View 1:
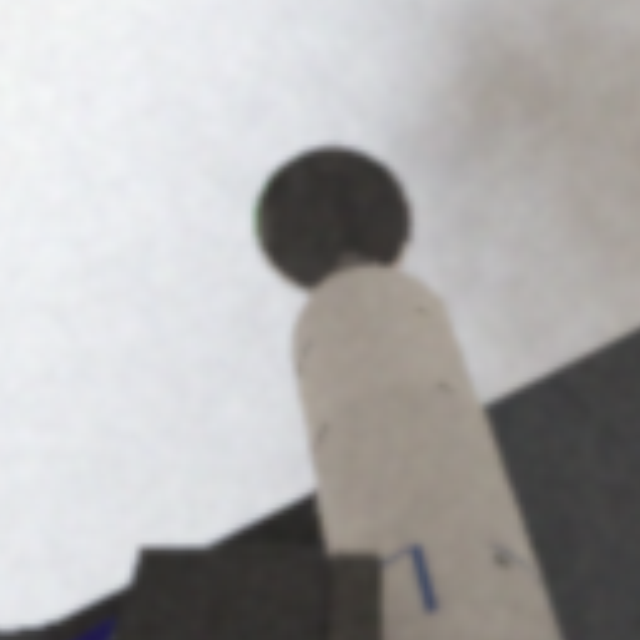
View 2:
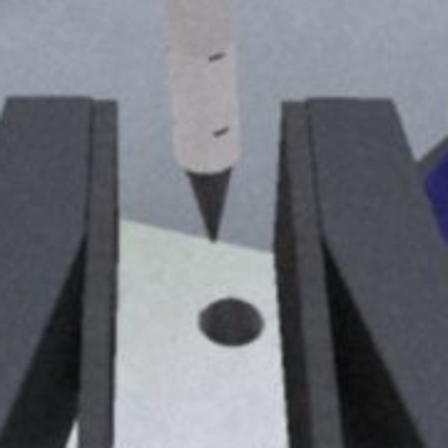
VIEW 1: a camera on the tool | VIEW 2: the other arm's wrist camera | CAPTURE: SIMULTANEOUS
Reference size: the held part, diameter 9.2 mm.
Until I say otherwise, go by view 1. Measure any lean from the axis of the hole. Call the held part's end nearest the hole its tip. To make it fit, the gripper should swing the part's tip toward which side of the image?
Right

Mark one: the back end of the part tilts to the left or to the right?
right

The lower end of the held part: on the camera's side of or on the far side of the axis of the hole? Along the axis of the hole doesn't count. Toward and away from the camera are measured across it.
Camera's side

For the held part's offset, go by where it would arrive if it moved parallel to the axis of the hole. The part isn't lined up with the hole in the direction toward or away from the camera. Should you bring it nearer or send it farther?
Farther
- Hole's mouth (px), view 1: [333, 222]
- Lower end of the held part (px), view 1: [348, 258]
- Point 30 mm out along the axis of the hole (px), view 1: [320, 371]
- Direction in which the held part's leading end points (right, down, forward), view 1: [-0.09, -0.25, 0.96]
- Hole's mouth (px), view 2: [231, 320]
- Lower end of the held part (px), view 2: [213, 241]
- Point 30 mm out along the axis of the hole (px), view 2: [237, 177]
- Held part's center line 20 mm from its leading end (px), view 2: [206, 133]
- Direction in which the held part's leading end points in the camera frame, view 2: [0.07, 0.86, 0.50]
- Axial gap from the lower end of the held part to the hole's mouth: 0.018 m
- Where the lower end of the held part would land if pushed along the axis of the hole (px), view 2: [210, 326]
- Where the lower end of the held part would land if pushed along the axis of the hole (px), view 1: [354, 175]

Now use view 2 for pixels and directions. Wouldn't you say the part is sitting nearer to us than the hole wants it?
Yes

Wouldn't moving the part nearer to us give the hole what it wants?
No
